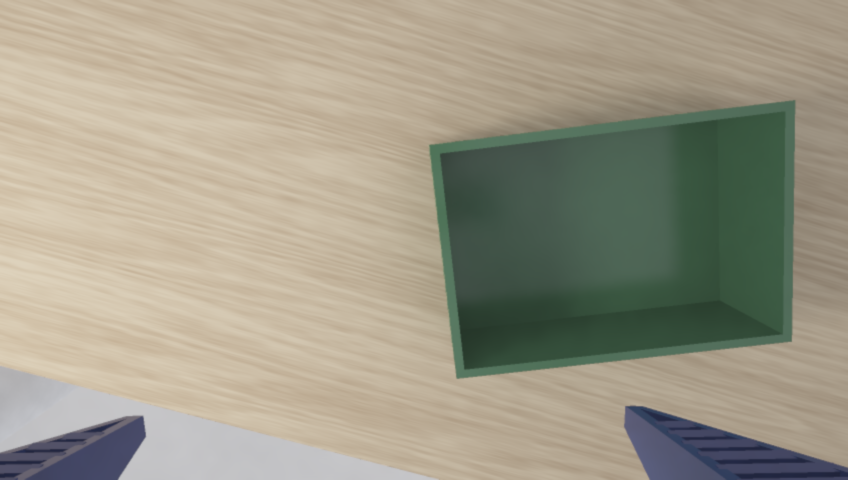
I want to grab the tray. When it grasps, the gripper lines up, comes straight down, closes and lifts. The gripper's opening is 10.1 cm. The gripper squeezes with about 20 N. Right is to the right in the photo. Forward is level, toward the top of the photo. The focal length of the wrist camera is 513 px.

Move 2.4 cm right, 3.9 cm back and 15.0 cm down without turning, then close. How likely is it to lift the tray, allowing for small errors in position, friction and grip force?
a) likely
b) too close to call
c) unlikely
c
